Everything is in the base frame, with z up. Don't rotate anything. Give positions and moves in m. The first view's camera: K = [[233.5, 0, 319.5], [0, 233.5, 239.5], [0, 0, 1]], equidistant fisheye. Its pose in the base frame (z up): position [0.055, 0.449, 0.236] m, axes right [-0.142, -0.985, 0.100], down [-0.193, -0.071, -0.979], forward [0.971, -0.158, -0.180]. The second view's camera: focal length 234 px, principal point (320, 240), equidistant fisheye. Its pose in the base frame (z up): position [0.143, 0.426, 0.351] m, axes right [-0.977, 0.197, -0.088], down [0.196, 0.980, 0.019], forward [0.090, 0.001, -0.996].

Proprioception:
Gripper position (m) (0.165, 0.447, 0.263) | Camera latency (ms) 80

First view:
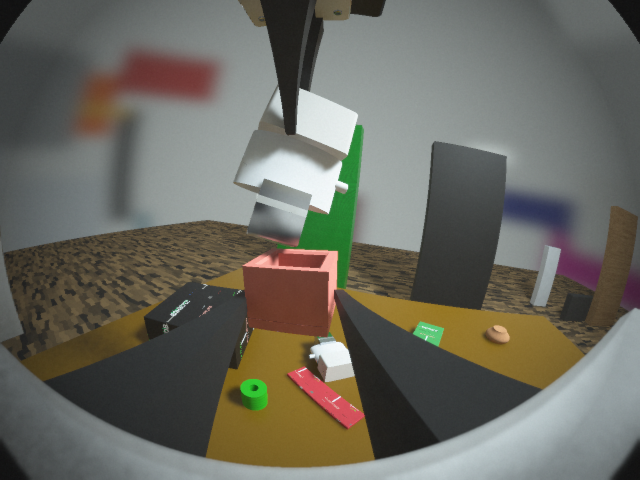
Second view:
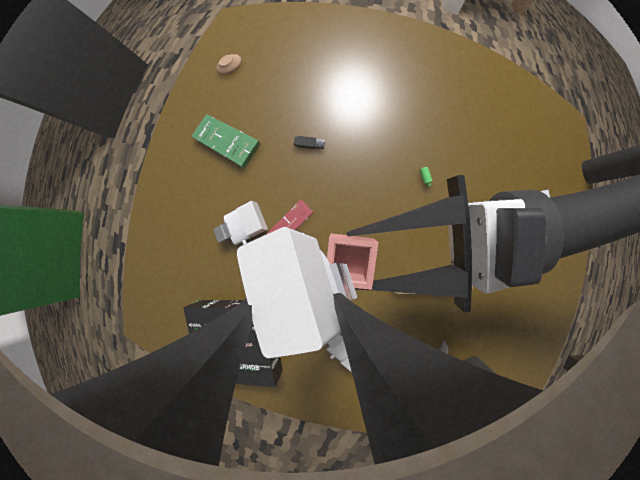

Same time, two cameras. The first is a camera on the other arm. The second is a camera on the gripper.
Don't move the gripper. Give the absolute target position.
(0.165, 0.447, 0.263)
